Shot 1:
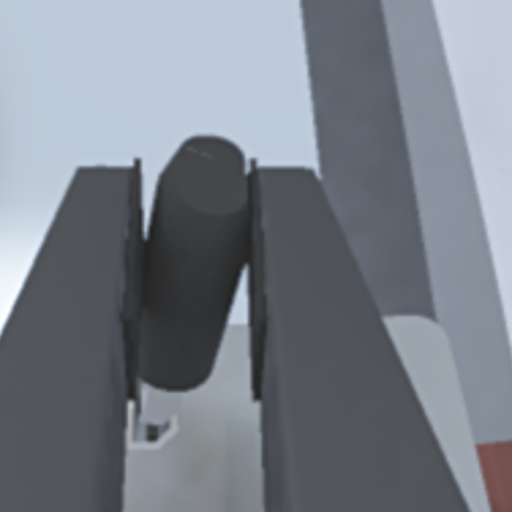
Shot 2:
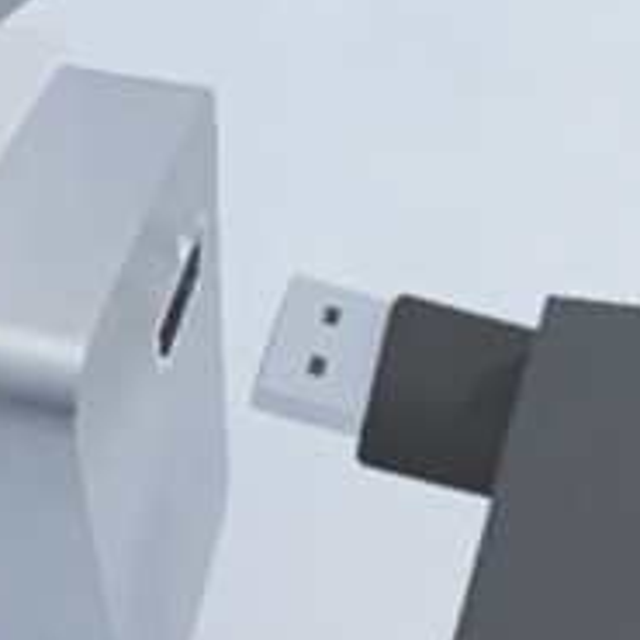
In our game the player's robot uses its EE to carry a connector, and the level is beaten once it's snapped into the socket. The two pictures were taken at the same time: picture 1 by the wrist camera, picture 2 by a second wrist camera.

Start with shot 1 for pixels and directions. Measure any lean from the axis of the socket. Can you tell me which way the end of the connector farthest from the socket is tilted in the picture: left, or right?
Right
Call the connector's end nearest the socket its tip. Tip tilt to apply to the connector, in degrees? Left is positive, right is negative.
-9.1°
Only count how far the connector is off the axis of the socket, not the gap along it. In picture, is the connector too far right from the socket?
Yes
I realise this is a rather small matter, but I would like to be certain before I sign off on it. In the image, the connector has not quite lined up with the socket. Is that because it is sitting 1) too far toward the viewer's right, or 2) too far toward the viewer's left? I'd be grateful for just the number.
1
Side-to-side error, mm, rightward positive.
1.3 mm
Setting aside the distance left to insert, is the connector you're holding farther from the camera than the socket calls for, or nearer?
Nearer
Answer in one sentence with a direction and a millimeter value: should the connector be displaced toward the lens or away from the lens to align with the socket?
It should be displaced 2.8 mm away from the lens.
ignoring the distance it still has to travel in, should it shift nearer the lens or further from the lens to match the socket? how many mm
further from the lens, 2.8 mm
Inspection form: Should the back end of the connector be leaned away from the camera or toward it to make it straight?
The back end should be leaned 1.9° away from the camera.
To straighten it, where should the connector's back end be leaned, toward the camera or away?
It should be leaned away from the camera.
